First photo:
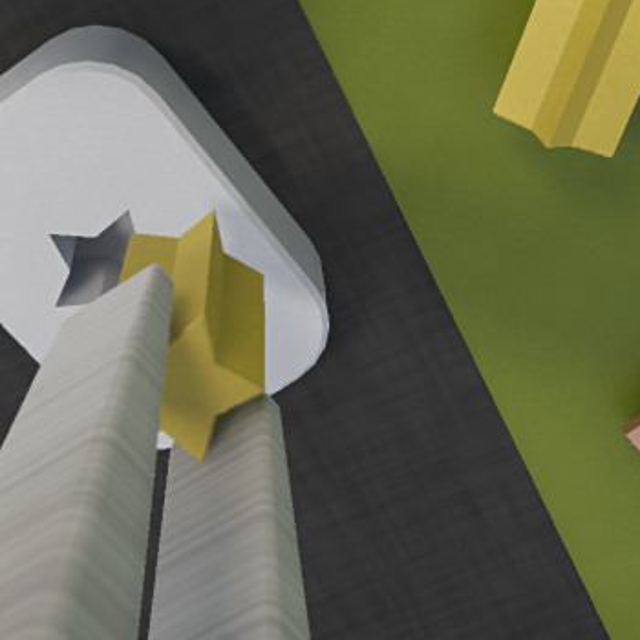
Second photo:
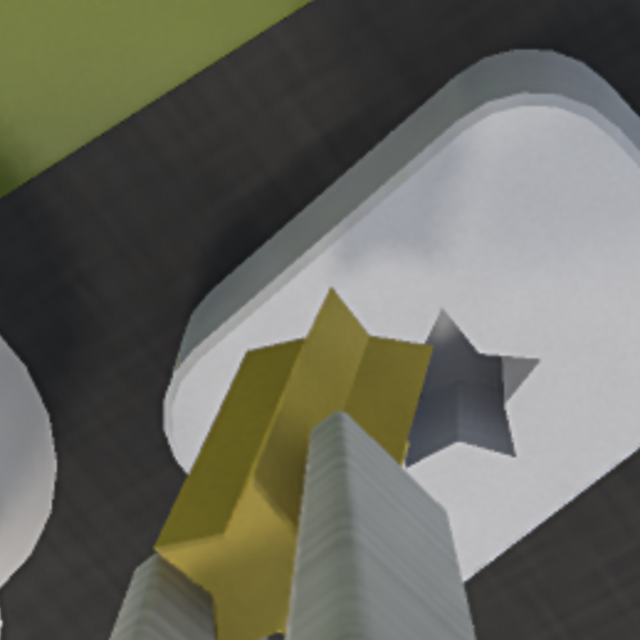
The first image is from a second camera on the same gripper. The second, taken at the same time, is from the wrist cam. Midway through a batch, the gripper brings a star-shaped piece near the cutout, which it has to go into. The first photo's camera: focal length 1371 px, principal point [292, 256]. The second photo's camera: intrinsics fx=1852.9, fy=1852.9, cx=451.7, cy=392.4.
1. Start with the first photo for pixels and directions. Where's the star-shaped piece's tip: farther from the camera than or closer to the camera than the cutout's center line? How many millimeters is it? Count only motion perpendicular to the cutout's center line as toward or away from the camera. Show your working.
The first photo: tip at [191, 272], cutout at [109, 270]
The second photo: tip at [343, 373], cutout at [452, 395]
Let g be the gap along the axis, d the offset away from the first photo's camera, and s the offset to the right in the first photo
s ≈ 11.8 mm
In the first photo it looks -1.4 mm out along the axis: 0.48 g + 0.87 d - 0.05 s = -1.4
In the second photo it looks -11.0 mm across the axis (right is positive): 1.0 d + 0.03 s = -11.0
Solving: g = 18.9 mm, d = -11.4 mm
So: Closer, 11.4 mm
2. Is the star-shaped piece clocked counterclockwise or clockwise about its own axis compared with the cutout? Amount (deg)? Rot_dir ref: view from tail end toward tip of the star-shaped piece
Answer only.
Clockwise, 1 deg
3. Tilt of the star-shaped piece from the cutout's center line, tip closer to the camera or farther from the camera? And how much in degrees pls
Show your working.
If it were straight, the star-shaped piece would be seen about 29° from end-on
It's seen about 22° from end-on
Its tail end leans 29 - 22 = 7° closer to the camera, so its tip points farther from the camera
So: Farther, 7 deg
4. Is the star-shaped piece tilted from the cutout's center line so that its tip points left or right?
Right
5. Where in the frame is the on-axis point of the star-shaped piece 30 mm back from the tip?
[179, 365]
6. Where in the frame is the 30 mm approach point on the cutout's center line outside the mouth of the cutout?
[92, 377]
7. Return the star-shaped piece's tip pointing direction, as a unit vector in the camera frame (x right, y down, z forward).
[-0.02, -0.35, 0.94]
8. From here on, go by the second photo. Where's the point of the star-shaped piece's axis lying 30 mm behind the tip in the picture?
[284, 535]
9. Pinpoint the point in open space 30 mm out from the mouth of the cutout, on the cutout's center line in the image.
[453, 533]
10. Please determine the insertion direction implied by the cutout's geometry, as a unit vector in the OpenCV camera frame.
[0.00, -0.45, 0.89]
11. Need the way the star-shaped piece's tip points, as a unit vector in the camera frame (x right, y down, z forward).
[0.12, -0.48, 0.87]
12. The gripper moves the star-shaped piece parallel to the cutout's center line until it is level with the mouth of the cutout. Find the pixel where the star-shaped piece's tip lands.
[352, 297]
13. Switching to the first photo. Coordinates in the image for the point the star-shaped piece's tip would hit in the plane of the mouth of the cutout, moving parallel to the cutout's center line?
[194, 212]
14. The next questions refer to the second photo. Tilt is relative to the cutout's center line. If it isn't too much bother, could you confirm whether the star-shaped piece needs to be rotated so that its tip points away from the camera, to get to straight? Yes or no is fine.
Yes
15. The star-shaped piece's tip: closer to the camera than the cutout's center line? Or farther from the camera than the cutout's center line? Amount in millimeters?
Closer, 11.4 mm
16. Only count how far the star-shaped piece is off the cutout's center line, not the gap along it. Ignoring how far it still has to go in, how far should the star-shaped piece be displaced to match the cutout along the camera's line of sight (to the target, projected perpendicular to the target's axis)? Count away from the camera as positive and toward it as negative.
+11.4 mm
